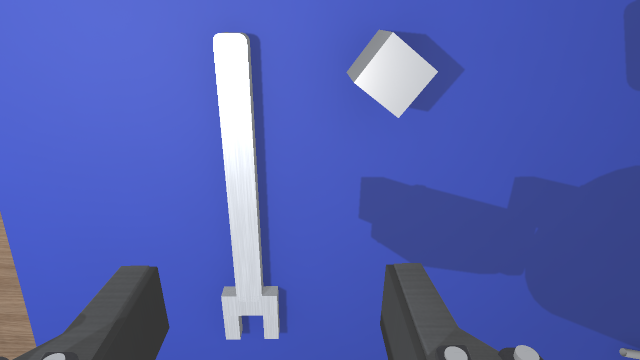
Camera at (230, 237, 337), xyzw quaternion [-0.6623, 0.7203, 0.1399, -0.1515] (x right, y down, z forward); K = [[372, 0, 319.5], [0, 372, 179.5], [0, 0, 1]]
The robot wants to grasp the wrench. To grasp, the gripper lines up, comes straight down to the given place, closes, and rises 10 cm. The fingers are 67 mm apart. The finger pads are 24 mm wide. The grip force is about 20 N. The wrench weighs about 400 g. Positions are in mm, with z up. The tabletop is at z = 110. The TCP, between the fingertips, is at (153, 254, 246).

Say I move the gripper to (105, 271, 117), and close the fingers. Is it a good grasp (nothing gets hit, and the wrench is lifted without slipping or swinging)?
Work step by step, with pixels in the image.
Open fingertips: (224, 223) and (323, 222)
Their height above the table: 7 mm
Way in: clear.
The fingers overlap it by 4 mm from their tips.
Width at the pads: 18 mm
Once gripped, the pads press on it head-on.
Weight: about 400 g
Center of mass: (245, 223), 2 mm horizontally from the middle of where it's gripped
The pads can hold that.
Answer: Yes

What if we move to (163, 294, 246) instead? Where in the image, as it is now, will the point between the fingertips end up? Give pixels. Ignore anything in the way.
(137, 279)

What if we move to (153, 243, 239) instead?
(309, 278)
